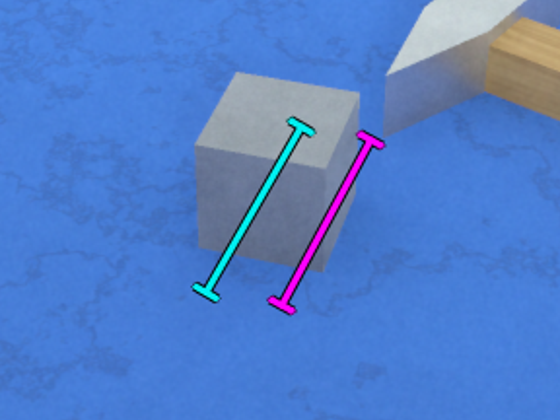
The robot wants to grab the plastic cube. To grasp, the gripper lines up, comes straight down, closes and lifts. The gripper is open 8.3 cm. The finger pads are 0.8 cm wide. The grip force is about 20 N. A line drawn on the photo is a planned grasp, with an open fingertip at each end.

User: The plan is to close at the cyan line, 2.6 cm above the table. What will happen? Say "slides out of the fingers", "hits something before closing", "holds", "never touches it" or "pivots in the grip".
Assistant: hits something before closing
